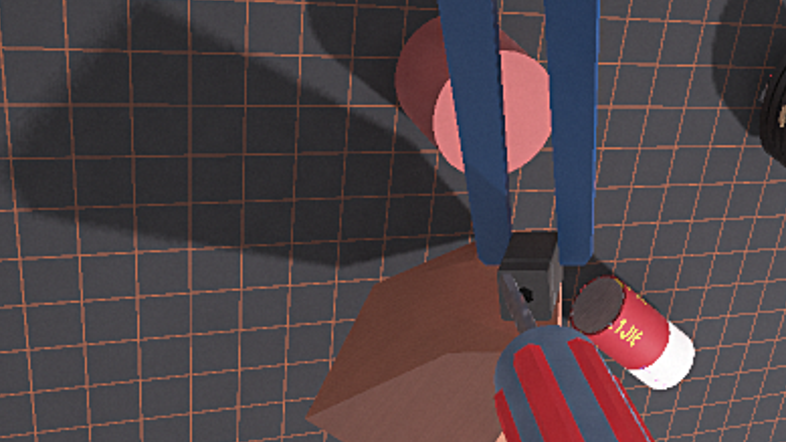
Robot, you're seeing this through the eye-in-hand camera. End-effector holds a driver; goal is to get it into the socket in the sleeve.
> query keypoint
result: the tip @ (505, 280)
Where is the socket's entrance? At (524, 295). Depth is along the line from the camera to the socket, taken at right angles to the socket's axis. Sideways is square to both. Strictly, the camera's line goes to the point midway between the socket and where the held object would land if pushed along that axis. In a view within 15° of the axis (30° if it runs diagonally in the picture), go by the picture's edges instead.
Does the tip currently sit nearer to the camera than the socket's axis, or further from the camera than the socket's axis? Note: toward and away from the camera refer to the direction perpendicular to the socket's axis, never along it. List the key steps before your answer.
Tip at (505, 280), socket at (524, 295)
Gap along the axis ≈ 12.2 mm
Pushed straight in, it lands at (514, 257)
Its miss has a component of 32.3 px nearer to the camera
Scale that way ≈ 4.6 px/mm
Offset = 32.3 / 4.6 = 7.0 mm
Answer: Nearer
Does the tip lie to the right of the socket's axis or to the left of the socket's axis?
Left
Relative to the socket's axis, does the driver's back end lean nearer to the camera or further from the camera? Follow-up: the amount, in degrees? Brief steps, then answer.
Tip at (505, 280)
50 mm back along its center line: (553, 385)
If it were straight, that would be at (460, 402)
The difference has a component of 40.1 px nearer to the camera
At about 5.62 px/mm, that's 40.1 / 5.62 = 7.1 mm
Its back end leans asin(7.1 / 50) = 8° that way, so its tip points further from the camera
Answer: Nearer, 8°
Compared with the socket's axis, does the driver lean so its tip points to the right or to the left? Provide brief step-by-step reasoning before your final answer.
Tip at (505, 280)
50 mm back along its center line: (553, 385)
If it were straight, that would be at (460, 402)
The difference has a component of 82.7 px to the right
At about 6.5 px/mm, that's 82.7 / 6.5 = 12.7 mm
Its back end leans asin(12.7 / 50) = 15° that way, so its tip points to the left
Answer: Left
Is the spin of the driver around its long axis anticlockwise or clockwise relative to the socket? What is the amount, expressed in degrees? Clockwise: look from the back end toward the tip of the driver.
Hard to tell from this view: probably between 1° clockwise and 30° anticlockwise. A closer look or another angle would help.
